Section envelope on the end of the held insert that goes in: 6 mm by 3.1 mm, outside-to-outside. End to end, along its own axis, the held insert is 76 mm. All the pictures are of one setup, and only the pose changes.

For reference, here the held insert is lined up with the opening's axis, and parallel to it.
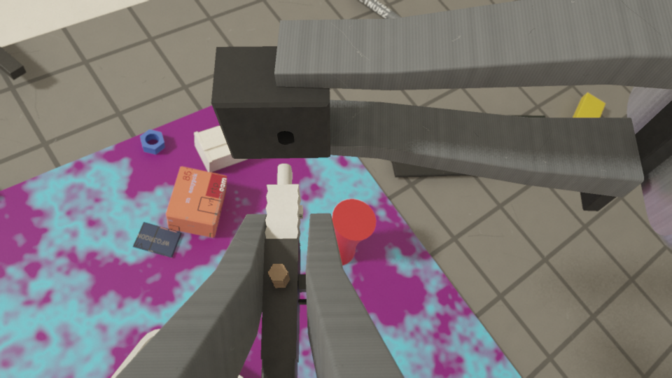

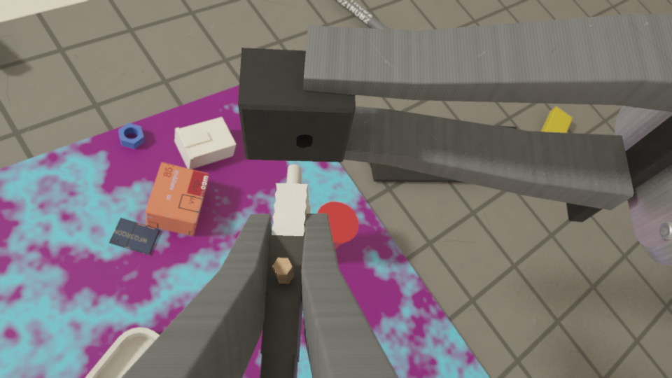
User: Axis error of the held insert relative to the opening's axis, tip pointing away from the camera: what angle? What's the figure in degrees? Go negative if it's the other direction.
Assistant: 4

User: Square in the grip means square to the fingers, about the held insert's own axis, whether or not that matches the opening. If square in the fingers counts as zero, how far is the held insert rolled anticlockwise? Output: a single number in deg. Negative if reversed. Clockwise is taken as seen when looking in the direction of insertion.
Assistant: 0

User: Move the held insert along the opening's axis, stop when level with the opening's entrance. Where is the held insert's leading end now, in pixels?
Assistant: (295, 141)

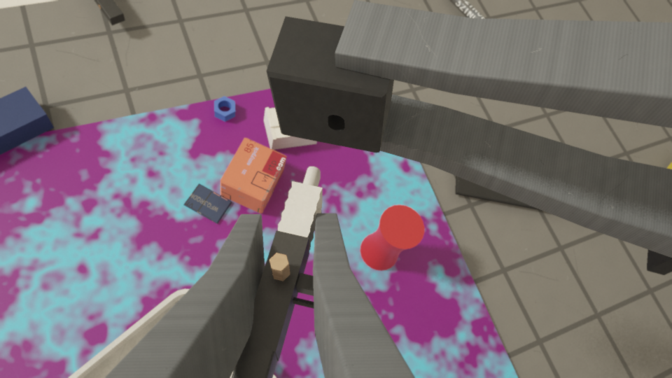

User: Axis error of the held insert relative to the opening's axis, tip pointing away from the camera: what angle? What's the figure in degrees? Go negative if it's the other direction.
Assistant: 6

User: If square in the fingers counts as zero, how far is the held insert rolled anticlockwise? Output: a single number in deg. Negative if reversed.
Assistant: -2

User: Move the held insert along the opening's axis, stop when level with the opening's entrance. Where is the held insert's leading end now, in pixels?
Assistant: (324, 136)

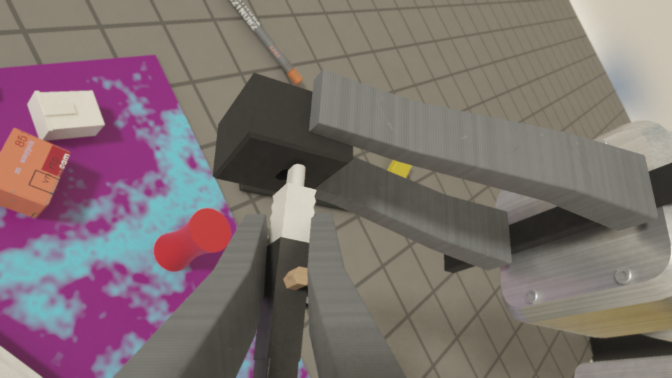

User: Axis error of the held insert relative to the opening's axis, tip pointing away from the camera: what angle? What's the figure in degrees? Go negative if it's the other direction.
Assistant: -1

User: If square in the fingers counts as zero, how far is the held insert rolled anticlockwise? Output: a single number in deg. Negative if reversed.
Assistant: -26

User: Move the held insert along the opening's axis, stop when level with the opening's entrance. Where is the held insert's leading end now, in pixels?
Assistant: (296, 164)

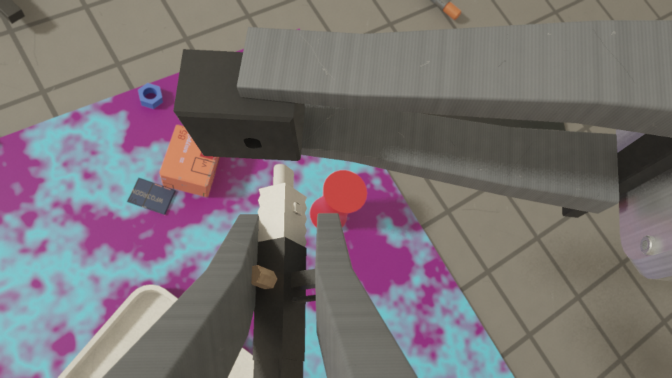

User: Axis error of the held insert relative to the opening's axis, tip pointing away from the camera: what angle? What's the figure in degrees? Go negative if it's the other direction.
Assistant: 7

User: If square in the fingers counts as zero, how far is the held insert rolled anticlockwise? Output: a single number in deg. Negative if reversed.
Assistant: 28

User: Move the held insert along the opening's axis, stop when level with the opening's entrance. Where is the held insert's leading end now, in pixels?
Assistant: (286, 144)

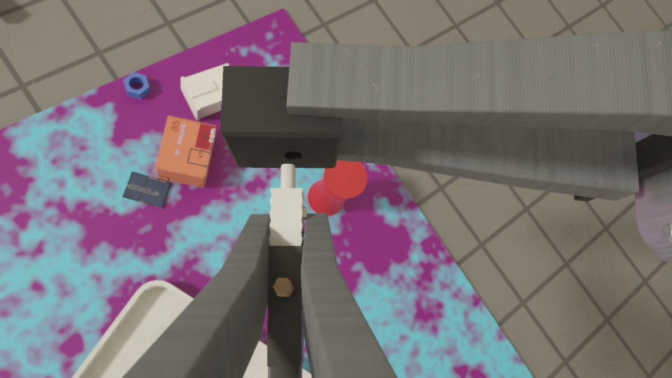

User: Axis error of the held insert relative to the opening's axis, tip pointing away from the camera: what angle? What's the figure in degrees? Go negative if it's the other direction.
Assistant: 0

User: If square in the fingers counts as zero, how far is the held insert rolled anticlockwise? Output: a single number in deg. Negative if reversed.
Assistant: 0

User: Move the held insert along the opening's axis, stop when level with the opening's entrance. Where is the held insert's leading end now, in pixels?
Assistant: (288, 150)

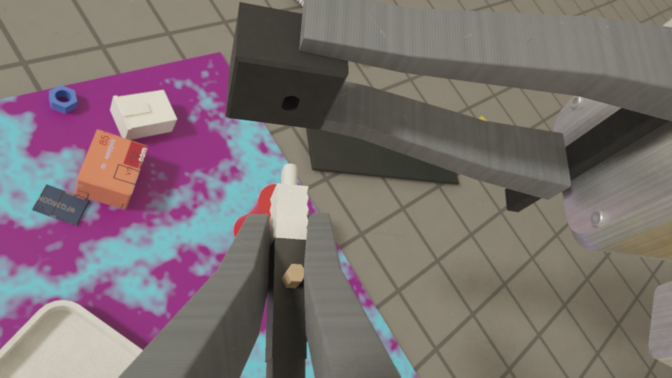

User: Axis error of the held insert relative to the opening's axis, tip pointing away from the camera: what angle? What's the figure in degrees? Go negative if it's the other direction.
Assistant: 0

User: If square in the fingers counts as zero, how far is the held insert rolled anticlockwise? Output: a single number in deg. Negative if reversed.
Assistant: -16

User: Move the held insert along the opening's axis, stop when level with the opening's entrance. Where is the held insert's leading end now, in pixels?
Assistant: (290, 104)

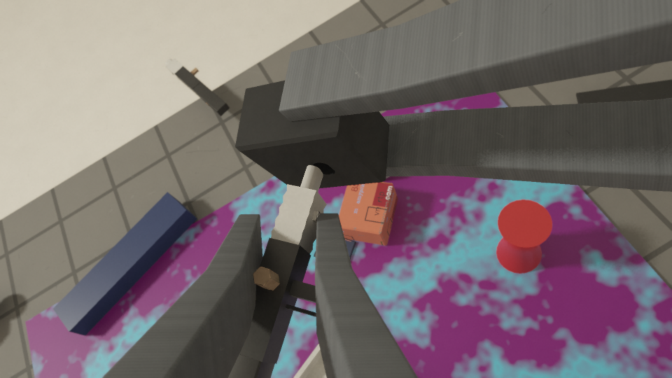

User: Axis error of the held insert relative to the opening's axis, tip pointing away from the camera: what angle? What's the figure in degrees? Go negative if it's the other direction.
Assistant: -5

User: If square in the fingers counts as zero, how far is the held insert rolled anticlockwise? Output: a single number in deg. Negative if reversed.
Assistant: 14

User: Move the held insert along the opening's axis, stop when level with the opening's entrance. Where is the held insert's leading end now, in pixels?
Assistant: (315, 168)
